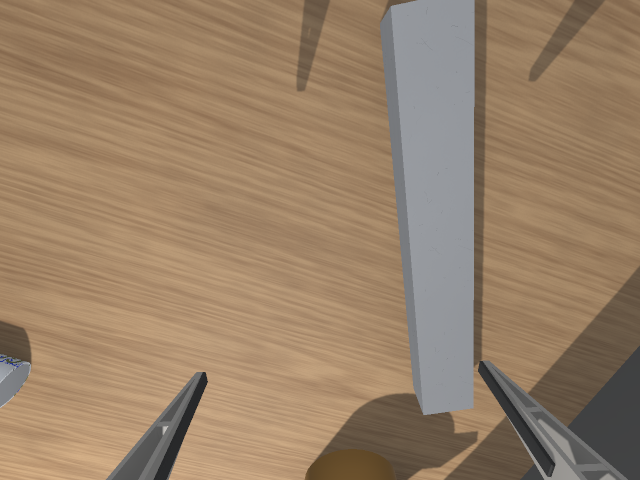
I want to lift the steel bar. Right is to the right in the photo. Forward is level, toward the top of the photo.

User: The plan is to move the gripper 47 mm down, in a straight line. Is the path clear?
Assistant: Yes.

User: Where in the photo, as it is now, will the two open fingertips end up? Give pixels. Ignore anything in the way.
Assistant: (237, 307) and (433, 299)

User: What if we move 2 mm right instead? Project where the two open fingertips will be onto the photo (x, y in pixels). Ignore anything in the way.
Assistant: (211, 376) and (483, 365)

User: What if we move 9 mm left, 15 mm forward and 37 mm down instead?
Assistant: (210, 292) and (425, 283)
